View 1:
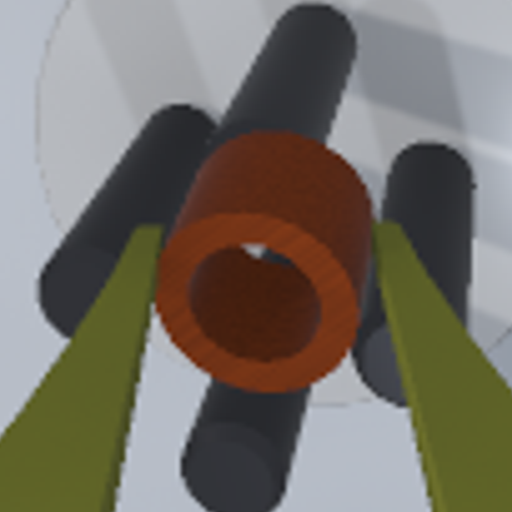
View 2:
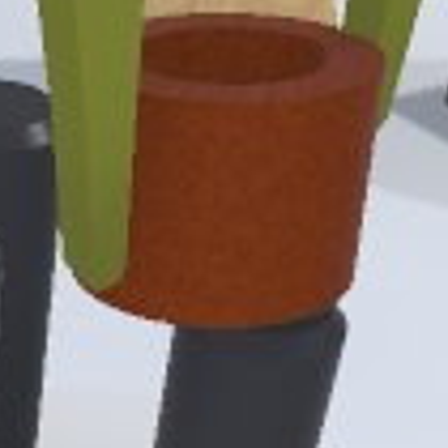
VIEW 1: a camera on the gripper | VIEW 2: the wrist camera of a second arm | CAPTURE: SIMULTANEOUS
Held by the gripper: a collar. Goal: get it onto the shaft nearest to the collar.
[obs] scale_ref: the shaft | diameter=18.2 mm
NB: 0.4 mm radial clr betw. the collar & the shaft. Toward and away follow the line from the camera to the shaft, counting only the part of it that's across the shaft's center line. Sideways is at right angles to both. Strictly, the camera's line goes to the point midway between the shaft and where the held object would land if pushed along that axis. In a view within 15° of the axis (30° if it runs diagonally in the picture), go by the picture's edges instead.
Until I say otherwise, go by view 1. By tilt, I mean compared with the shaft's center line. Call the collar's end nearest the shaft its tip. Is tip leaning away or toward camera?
toward
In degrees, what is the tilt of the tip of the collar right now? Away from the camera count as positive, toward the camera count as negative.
-6.9°
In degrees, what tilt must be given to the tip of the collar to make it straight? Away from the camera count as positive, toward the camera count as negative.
+6.9°
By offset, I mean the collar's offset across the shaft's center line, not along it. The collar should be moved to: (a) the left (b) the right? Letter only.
a
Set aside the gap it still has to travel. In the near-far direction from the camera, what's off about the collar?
It's too far from the camera.
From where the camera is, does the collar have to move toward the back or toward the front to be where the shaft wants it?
front
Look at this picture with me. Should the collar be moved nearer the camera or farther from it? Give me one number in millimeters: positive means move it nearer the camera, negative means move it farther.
+1 mm
